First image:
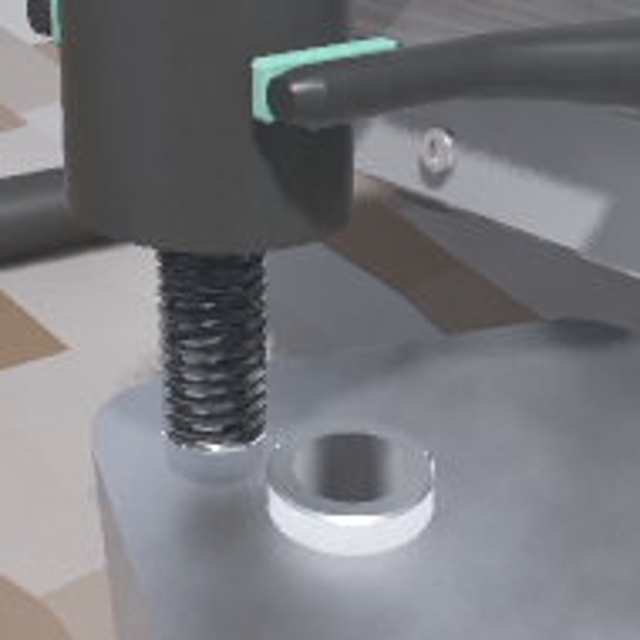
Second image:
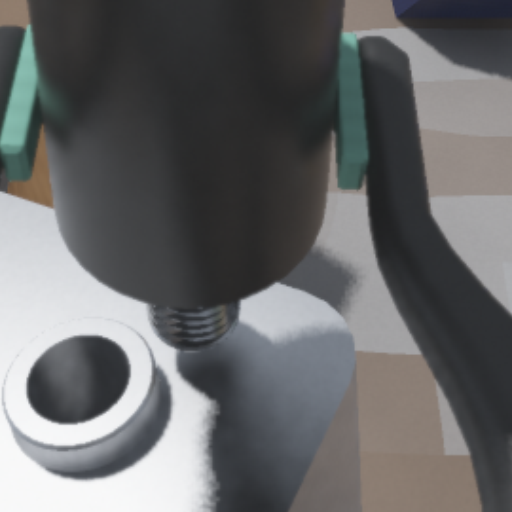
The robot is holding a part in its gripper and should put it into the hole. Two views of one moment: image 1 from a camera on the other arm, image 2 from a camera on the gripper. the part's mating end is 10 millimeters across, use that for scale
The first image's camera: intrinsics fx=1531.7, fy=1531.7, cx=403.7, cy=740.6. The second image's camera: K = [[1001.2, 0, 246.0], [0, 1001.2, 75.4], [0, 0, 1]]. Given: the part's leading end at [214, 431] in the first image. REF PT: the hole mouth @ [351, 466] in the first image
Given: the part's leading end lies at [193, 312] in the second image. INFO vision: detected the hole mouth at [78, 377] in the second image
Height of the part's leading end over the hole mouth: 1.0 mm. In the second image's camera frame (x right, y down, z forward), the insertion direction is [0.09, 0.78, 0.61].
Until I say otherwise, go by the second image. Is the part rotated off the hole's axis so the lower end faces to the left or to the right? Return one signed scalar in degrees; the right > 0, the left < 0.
-4
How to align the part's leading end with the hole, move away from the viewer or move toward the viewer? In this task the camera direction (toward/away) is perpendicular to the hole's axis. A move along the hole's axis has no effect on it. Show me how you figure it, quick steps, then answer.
The second image: lower end at [193, 312], hole at [78, 377]
The first image: lower end at [214, 431], hole at [351, 466]
Let g be the gap along the axis, d the offset away from the second image's camera, and s the offset to the right in the second image
s ≈ 13.1 mm
In the second image it looks 2.1 mm out along the axis: 0.61 g + 0.79 d - 0.08 s = 2.1
In the first image it looks 2.9 mm out along the axis: 0.8 g - 0.53 d + 0.29 s = 2.9
Solving: g = 1.0 mm, d = 3.2 mm
Answer: Toward
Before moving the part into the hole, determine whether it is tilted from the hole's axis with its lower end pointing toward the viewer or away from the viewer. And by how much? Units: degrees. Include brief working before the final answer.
Lower end at [193, 312]
30 mm back along its center line: [190, 126]
If it were straight, that would be at [151, 93]
The difference has a component of 37.4 px toward the viewer
At about 7.4 px/mm, that's 37.4 / 7.4 = 5.1 mm
Its tail end leans asin(5.1 / 30) = 10° that way, so its lower end points away from the viewer
Answer: 10 deg away
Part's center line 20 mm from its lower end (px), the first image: [211, 219]
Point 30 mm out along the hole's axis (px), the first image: [359, 161]
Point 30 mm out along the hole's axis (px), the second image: [8, 162]
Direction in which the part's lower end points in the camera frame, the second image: [-0.03, 0.69, 0.72]
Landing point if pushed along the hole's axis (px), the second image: [194, 317]
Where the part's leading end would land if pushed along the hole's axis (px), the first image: [214, 439]
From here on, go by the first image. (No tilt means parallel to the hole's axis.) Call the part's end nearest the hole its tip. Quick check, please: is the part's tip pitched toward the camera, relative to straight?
Yes
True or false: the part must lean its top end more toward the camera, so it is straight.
True
